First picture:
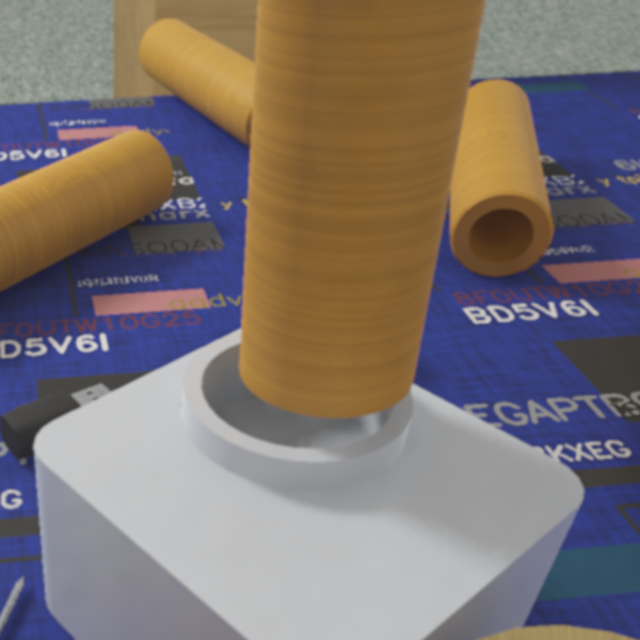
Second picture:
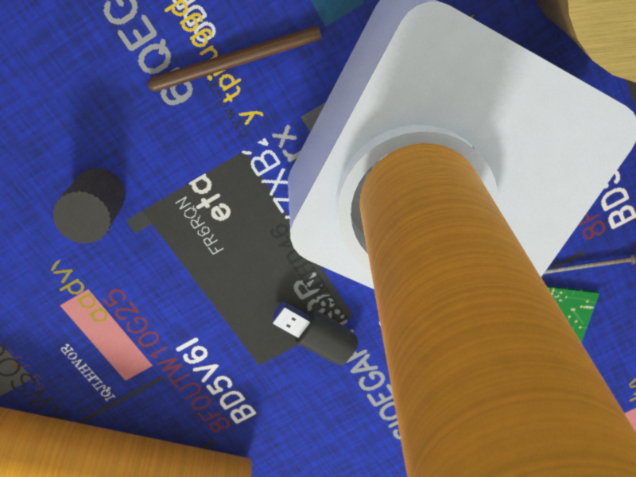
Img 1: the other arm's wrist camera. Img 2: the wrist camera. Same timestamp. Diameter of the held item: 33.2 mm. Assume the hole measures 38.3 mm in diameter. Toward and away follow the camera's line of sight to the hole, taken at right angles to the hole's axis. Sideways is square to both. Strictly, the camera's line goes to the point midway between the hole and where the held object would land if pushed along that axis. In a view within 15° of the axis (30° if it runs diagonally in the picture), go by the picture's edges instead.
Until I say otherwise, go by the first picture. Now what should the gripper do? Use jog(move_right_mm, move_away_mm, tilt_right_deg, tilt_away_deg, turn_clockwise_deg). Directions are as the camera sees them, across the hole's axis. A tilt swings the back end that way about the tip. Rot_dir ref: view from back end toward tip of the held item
jog(-4.9, -0.1, 3, -3, 0)
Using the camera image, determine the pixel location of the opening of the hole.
[295, 388]
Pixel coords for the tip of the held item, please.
[324, 370]
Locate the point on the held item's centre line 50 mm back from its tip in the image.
[355, 109]
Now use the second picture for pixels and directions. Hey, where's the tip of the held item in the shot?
[420, 201]
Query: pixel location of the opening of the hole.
[418, 210]
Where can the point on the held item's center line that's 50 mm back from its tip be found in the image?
[458, 301]
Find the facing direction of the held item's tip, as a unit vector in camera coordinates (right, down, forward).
[-0.02, -0.46, 0.89]
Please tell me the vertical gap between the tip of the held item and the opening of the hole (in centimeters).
0.52 cm
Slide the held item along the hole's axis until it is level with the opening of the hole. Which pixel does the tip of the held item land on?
[416, 194]
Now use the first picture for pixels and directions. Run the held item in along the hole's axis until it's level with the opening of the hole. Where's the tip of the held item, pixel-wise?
[320, 391]
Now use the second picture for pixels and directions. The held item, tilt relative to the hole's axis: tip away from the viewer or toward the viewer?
Toward
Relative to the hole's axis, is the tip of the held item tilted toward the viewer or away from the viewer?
Toward
